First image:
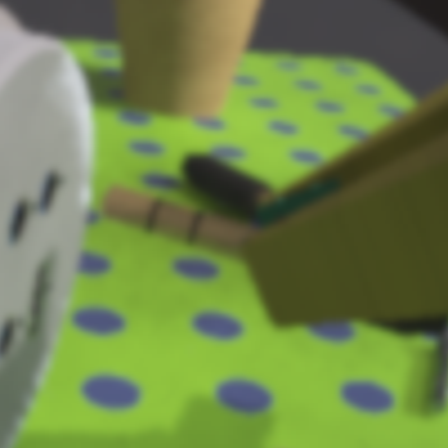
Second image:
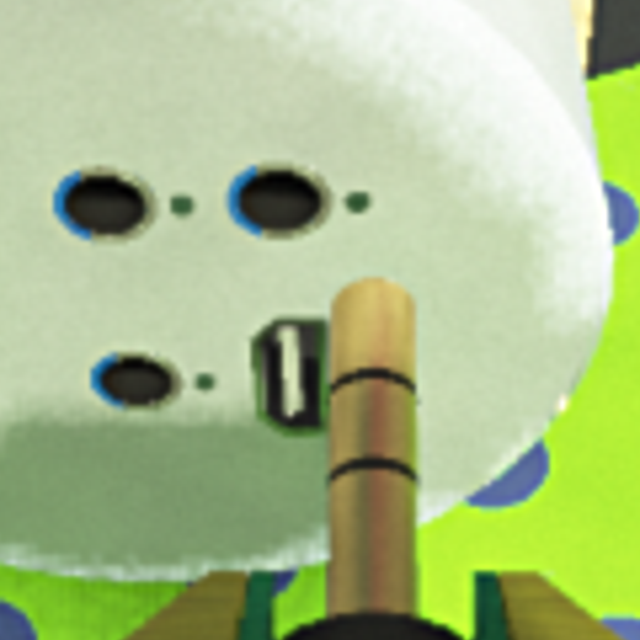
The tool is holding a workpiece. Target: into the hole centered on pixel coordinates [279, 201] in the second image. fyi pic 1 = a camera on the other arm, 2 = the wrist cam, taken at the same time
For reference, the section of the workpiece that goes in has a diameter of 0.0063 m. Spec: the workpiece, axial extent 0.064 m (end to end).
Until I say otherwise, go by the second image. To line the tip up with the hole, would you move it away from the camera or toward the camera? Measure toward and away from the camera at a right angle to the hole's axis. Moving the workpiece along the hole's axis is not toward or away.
toward

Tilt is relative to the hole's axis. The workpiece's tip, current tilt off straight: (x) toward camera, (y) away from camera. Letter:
x

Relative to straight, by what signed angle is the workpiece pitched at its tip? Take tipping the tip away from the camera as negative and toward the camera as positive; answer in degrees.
+5°

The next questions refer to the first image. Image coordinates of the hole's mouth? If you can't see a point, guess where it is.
(49,191)

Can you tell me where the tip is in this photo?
(104,199)

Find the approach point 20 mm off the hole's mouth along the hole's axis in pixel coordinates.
(161,217)

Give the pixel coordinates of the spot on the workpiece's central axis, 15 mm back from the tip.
(185,225)

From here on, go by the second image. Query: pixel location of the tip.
(373,295)

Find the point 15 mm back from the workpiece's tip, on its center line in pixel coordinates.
(373,463)

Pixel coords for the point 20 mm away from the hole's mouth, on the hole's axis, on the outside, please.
(272,397)

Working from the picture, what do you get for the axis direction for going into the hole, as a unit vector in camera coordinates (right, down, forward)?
[-0.02, -0.78, 0.62]

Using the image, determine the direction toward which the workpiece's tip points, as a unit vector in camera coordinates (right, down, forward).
[0.00, -0.83, 0.55]

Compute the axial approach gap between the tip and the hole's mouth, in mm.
8.1

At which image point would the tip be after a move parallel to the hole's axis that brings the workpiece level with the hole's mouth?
(371,221)

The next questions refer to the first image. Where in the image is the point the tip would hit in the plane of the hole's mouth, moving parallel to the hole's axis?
(61,189)

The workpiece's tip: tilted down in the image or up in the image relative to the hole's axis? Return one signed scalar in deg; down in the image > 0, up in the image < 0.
-5

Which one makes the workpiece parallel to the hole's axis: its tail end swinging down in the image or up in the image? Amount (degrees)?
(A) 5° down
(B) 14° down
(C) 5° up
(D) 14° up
C
